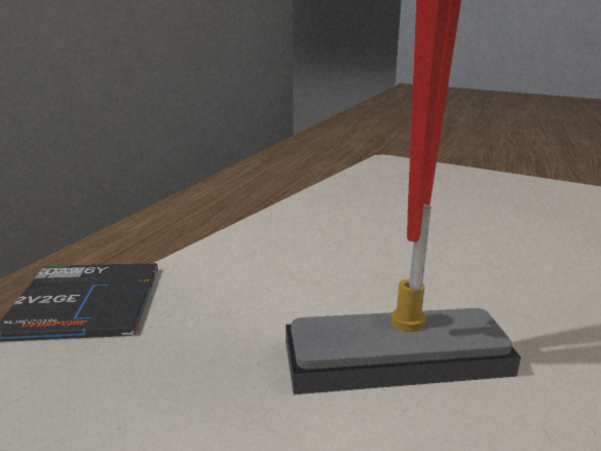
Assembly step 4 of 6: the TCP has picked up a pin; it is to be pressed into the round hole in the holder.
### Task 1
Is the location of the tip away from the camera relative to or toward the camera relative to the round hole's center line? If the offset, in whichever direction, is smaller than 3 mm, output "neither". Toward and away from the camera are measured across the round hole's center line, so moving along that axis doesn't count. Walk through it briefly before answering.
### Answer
Tip at [415, 290], round hole at [411, 284]
Gap along the axis ≈ 3.4 mm
Pushed straight in, it lands at [414, 297]
Its miss has a component of 12.2 px toward the camera
Scale that way ≈ 1.03 px/mm
Offset = 12.2 / 1.03 = 11.8 mm
Answer: Toward
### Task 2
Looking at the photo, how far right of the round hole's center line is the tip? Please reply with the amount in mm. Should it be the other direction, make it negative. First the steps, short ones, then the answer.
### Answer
Tip at [415, 290], round hole at [411, 284]
Gap along the axis ≈ 3.4 mm
Pushed straight in, it lands at [414, 297]
Its miss has a component of 3.9 px right
Scale that way ≈ 2.35 px/mm
Offset = 3.9 / 2.35 = 1.7 mm
Answer: 1.7
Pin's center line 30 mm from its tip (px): [422, 221]
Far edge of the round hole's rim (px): [412, 281]
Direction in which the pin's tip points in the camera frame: [-0.05, 0.89, 0.45]
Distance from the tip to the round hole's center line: 11.9 mm
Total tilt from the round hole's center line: 0°
